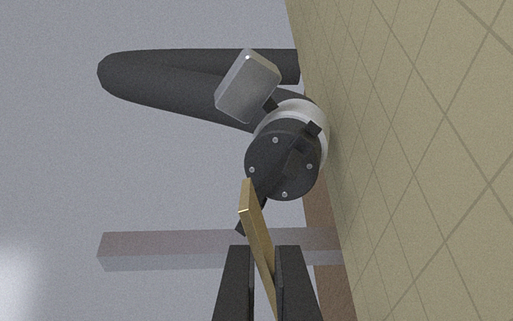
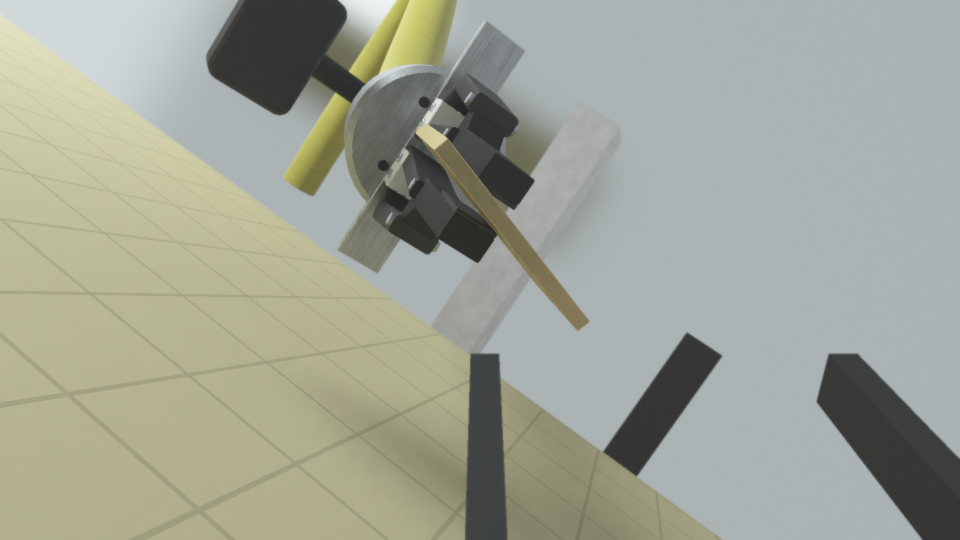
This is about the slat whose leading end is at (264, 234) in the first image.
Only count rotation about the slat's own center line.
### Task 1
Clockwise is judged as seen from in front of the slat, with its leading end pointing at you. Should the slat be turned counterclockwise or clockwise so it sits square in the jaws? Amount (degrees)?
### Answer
17° counterclockwise

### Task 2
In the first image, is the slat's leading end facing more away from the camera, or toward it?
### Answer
Away
